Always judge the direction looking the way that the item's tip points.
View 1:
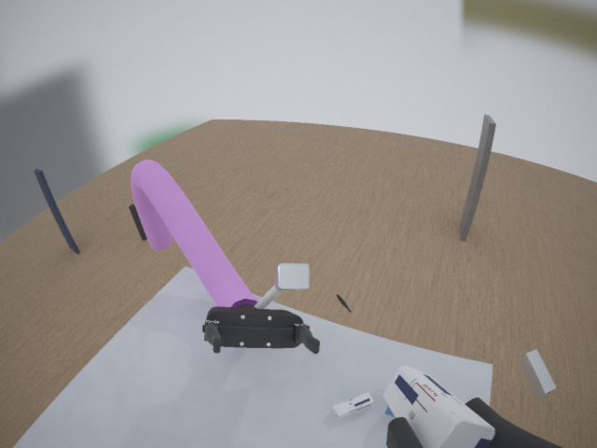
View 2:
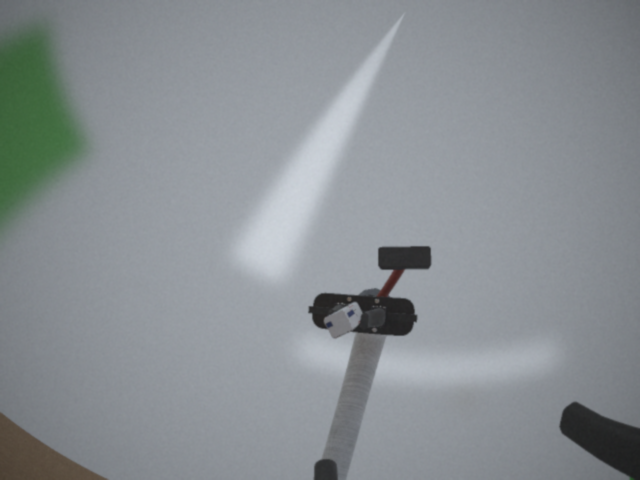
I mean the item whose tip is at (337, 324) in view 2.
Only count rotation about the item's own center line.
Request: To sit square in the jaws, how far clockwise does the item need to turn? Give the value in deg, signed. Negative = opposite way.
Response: -31
